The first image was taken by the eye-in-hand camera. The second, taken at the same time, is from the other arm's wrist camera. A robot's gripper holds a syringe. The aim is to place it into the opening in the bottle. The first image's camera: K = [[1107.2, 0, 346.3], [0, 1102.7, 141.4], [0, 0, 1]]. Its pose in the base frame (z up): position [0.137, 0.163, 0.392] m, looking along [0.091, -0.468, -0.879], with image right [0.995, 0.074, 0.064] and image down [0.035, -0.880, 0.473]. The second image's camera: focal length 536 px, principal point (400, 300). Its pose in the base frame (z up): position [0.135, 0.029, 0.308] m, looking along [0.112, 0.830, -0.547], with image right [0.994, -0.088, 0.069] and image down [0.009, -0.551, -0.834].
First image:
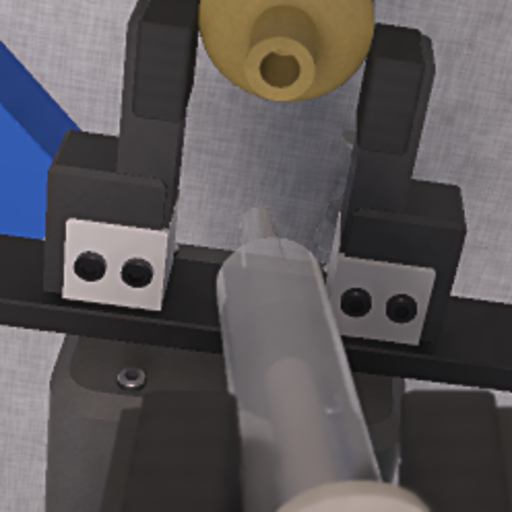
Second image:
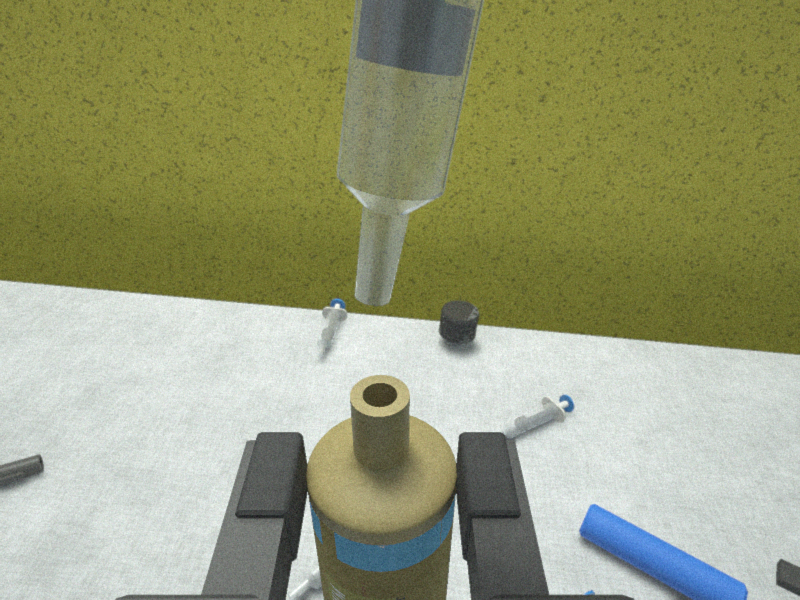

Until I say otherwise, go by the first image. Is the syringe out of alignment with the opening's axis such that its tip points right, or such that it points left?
left
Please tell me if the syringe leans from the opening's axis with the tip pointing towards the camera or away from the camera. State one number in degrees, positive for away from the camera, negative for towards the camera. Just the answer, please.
5
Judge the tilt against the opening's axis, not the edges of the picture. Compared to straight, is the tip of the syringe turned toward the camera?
No
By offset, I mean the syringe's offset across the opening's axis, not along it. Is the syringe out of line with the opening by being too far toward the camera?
No
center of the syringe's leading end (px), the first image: (257, 222)
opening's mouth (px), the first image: (279, 69)
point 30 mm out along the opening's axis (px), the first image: (265, 169)
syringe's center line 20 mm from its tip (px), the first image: (274, 306)
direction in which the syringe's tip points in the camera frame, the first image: [-0.17, -0.41, 0.90]
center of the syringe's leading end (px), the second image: (372, 296)
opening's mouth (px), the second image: (379, 394)
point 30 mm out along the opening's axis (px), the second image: (375, 235)
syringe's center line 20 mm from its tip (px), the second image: (397, 138)
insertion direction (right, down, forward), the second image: [0.00, 0.84, 0.55]
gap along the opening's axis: 26.3 mm
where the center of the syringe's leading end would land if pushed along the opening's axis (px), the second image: (377, 440)
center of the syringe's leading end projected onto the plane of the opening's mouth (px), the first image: (270, 129)
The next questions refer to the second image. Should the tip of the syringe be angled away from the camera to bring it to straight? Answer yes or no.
yes
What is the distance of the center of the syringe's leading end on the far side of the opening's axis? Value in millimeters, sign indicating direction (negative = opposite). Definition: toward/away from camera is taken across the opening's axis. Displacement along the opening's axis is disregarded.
-10.0
